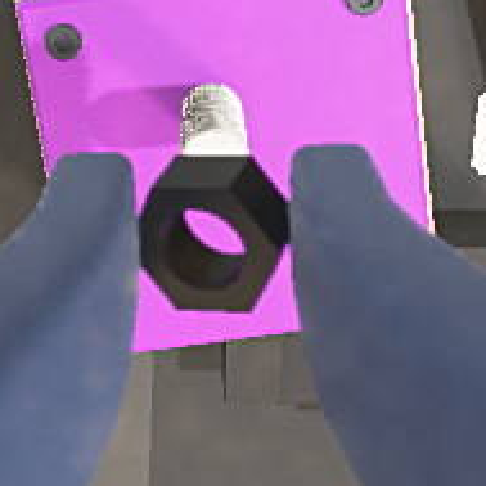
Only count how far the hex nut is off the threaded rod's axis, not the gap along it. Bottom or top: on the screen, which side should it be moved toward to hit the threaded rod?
bottom

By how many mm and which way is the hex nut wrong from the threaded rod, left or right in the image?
0.7 mm right

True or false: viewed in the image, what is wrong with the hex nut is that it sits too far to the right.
True

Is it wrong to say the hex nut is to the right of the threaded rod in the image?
No

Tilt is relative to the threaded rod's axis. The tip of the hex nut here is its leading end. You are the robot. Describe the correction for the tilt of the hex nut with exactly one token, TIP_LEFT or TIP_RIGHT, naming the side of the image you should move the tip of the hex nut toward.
TIP_LEFT

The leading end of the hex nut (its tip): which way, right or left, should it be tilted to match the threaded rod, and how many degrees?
Left, 20°

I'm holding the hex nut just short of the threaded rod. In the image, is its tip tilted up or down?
Up

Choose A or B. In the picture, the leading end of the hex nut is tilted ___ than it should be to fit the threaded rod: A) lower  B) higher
B

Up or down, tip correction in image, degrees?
Down 14°
